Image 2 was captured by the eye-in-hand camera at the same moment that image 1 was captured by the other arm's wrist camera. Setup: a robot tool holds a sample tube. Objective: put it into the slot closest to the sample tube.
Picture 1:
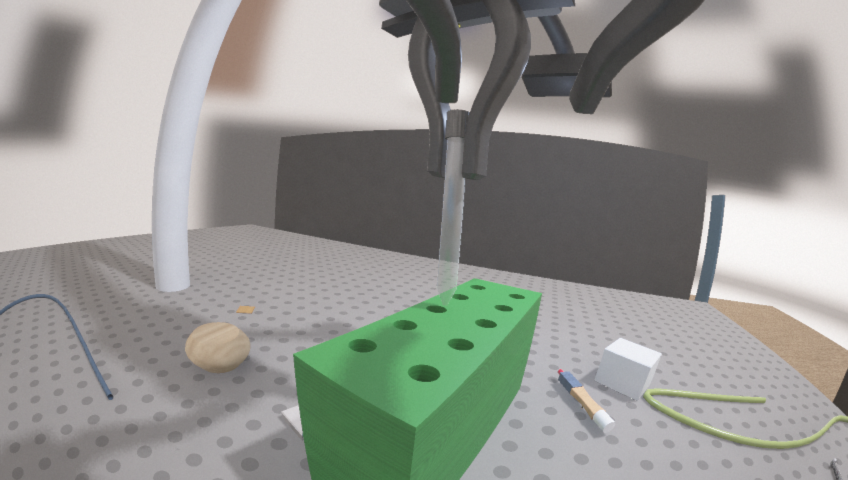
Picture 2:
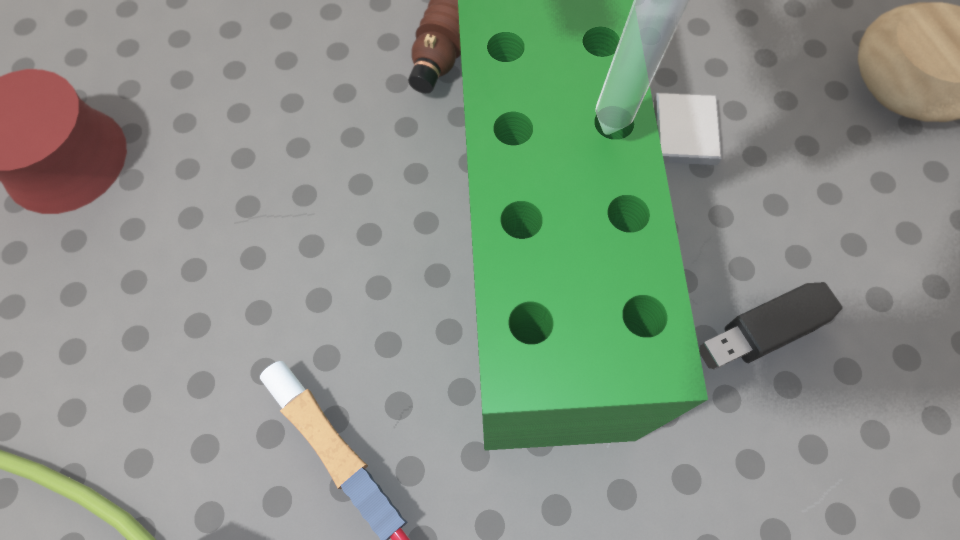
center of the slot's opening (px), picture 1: (436,309)
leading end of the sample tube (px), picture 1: (445,304)
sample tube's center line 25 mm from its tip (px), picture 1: (449,249)
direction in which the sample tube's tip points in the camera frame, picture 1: [-0.07, 0.99, 0.09]
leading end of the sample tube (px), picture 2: (607,130)
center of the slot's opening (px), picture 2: (614,122)
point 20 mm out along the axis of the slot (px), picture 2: (631,66)
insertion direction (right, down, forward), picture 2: [0.01, 0.37, 0.93]
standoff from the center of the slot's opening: 2 mm
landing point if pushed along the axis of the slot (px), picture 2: (606,134)
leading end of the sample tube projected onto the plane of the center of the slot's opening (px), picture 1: (444,308)
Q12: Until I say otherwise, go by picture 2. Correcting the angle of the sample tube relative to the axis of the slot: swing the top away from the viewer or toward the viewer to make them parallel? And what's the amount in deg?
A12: 1° away
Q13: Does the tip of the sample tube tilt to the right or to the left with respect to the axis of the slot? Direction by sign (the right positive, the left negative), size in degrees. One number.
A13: -3
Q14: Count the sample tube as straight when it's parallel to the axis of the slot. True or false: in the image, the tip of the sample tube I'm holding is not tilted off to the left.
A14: False
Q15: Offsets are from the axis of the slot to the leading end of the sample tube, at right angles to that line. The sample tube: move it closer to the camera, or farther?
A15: Farther
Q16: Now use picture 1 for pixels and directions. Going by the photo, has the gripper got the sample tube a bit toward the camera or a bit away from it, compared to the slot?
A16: A bit away from the camera, 2 mm.
